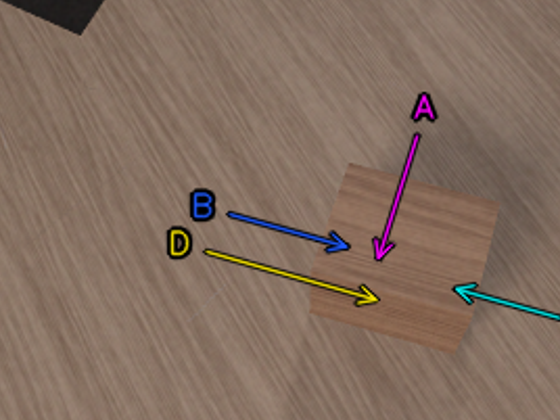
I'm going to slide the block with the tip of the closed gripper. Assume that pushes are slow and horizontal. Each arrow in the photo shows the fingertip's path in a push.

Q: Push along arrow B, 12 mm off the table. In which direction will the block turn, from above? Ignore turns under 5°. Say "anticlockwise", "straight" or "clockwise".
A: straight

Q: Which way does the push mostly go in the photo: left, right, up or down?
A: right

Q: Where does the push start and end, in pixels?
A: From (229, 214) to (346, 246)
